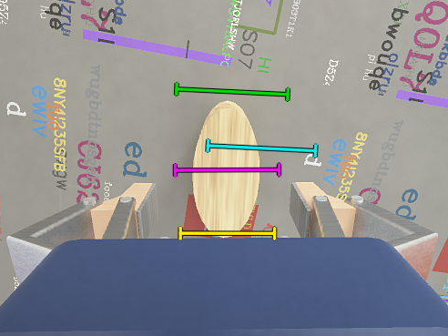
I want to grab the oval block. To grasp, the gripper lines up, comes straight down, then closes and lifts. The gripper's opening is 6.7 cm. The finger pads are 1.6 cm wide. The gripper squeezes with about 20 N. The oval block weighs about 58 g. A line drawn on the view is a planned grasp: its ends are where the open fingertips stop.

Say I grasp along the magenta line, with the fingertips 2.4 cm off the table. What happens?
It's held firmly, and lifts cleanly.
